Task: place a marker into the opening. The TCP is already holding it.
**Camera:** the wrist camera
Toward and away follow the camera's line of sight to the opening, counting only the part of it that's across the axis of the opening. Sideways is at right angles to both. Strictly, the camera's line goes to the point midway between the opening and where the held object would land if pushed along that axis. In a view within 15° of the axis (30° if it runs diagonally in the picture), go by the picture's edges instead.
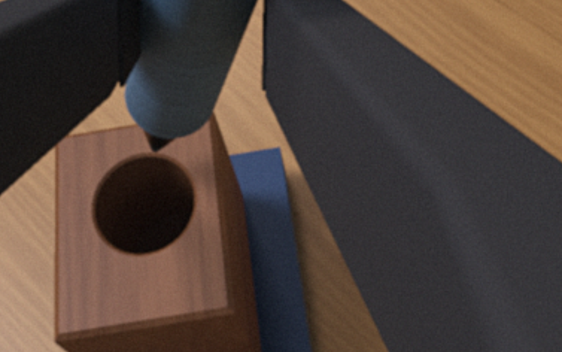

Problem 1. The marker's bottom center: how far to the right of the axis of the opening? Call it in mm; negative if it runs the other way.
7.8

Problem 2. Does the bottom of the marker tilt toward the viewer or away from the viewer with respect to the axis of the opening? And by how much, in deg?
13 degrees away

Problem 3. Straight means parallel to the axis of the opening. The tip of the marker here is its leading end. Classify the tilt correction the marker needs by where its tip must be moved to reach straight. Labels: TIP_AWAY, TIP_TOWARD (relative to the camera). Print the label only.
TIP_TOWARD

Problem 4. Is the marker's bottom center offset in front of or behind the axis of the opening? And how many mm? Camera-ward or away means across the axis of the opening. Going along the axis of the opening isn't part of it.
5.4 mm behind

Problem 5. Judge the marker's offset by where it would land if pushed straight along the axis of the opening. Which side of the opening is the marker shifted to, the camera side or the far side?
The far side, 5.4 mm.

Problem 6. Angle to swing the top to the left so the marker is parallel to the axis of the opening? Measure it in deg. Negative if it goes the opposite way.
13

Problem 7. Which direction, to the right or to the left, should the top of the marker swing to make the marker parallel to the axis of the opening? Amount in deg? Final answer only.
13 degrees left
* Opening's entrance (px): [144, 202]
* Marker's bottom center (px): [155, 148]
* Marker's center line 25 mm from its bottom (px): [167, 106]
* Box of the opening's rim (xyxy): [94, 155, 194, 253]
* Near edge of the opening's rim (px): [166, 245]
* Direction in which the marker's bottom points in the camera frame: [-0.19, 0.49, 0.85]
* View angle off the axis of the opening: 24 degrees
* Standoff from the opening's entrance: 9.8 mm
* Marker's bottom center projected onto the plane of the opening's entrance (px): [163, 165]
